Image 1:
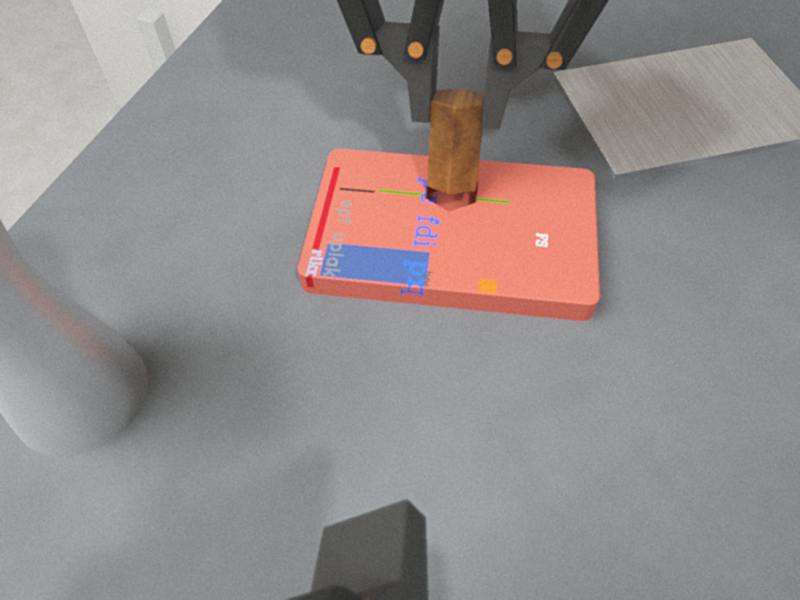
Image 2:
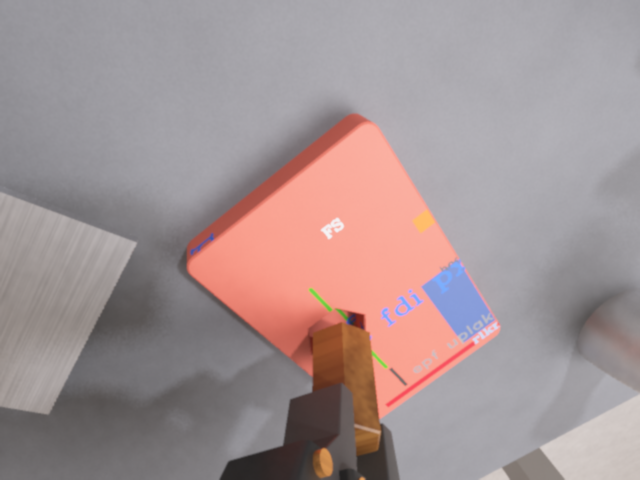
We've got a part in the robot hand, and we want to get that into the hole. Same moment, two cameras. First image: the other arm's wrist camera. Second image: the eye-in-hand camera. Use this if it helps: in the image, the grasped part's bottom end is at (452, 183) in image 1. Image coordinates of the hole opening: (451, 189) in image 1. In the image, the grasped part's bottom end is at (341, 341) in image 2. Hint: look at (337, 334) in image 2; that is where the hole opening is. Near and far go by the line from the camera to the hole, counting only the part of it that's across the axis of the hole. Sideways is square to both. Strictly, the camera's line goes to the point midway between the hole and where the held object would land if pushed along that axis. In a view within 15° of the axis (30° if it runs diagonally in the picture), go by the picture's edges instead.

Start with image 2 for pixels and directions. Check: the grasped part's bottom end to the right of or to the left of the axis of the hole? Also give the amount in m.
0.0000 m

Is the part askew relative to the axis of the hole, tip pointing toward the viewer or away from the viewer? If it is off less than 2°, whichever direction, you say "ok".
Toward

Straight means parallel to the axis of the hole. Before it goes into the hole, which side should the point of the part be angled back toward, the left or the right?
It should be angled back toward the left.

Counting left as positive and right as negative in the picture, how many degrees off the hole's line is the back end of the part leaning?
18°
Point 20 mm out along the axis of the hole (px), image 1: (454, 147)
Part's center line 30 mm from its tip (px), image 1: (458, 101)
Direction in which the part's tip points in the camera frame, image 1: [-0.02, 0.80, 0.59]
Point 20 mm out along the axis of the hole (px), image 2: (359, 381)
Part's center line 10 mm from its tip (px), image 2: (342, 369)
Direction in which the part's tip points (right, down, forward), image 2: [0.00, -0.64, 0.77]
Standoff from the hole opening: 0.0032 m
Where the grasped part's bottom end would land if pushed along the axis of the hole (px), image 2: (337, 334)
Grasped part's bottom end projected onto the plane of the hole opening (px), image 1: (452, 189)

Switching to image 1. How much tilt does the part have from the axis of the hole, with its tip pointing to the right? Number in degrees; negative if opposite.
0
